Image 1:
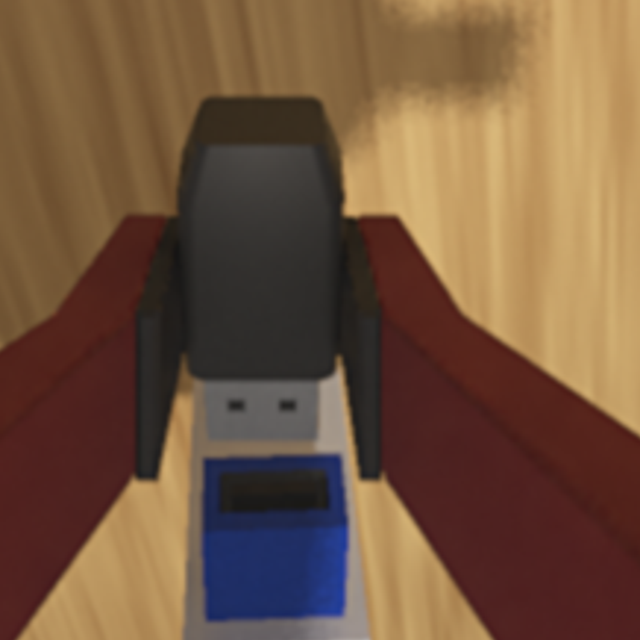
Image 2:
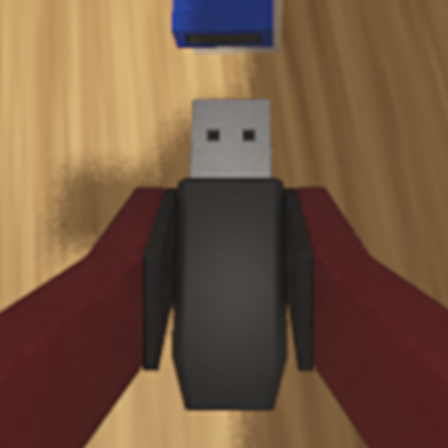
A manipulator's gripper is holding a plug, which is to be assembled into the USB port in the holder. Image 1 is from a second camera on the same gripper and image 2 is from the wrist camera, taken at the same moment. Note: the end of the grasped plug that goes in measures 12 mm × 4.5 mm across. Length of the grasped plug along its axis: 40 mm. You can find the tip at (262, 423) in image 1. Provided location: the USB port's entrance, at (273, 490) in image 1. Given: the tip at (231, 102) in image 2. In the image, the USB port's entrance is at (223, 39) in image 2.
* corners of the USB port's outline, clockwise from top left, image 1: (218, 472), (327, 468), (331, 510), (218, 514)
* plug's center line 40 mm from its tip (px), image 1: (261, 122)
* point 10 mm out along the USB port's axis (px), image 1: (274, 429)
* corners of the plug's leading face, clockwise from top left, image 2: (191, 98), (270, 98), (269, 105), (193, 105)
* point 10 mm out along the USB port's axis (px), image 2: (223, 100)
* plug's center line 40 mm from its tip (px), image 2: (229, 404)
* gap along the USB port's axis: 10.0 mm
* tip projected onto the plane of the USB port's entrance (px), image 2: (231, 41)
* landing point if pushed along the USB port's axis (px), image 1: (262, 484)

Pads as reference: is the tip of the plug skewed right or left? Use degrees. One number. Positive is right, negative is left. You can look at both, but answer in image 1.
0

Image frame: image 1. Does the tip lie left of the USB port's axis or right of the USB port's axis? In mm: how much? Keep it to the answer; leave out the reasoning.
left, 1.2 mm

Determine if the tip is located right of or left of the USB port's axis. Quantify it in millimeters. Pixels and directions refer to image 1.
left, 1.2 mm

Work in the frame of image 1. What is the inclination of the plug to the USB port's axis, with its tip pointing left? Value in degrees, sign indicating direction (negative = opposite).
0

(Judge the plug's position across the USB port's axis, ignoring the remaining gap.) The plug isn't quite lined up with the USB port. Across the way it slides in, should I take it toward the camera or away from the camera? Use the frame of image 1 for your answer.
toward

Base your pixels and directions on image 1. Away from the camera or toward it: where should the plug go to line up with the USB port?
Toward it
